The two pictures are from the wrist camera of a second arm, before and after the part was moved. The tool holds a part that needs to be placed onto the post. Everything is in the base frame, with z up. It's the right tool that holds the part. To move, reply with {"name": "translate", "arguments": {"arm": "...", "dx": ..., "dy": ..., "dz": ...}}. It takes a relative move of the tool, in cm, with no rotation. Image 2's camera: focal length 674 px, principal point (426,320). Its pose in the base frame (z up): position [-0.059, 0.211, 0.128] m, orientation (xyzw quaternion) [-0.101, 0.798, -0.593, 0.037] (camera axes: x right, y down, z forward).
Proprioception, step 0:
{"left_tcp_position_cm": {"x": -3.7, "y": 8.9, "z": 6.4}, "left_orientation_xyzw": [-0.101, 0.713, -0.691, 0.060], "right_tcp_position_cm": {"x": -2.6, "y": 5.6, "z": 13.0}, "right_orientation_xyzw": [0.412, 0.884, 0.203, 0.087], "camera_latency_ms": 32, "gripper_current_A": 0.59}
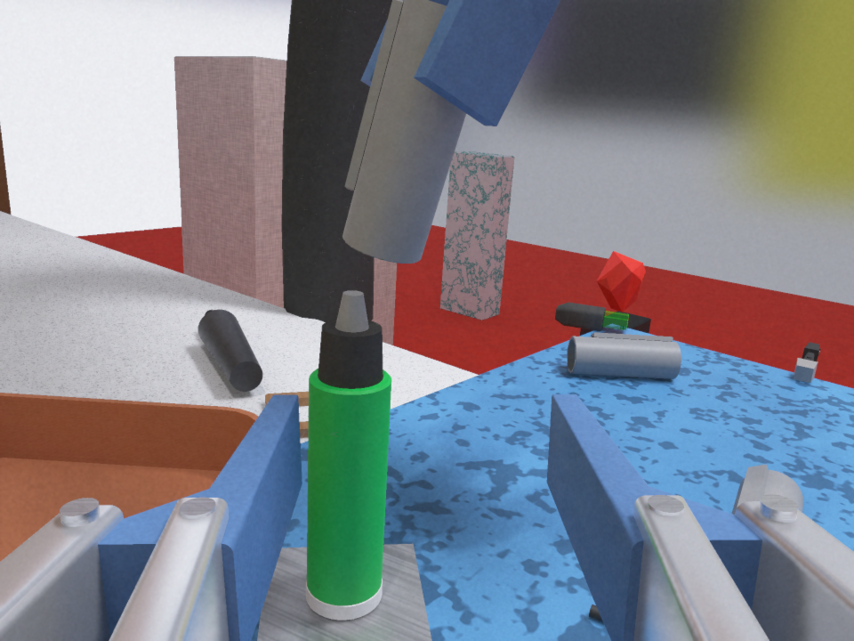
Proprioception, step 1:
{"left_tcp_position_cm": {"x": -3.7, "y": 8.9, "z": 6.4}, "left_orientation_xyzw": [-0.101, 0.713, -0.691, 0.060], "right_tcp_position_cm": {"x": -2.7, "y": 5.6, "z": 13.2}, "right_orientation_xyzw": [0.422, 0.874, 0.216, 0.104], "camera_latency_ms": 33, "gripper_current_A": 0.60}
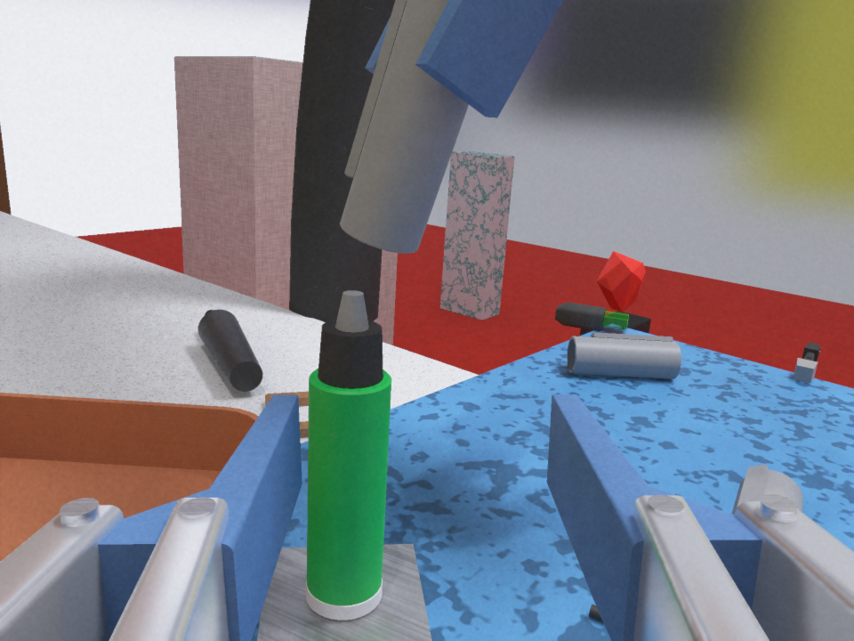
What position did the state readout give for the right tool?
{"x": -2.7, "y": 5.6, "z": 13.2}
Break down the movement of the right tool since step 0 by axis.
{"x": -0.1, "y": 0.0, "z": 0.2}
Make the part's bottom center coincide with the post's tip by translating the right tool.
{"name": "translate", "arguments": {"arm": "right", "dx": 0.2, "dy": 1.4, "dz": -1.1}}
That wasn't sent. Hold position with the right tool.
{"name": "translate", "arguments": {"arm": "right", "dx": 0.0, "dy": 0.0, "dz": 0.0}}
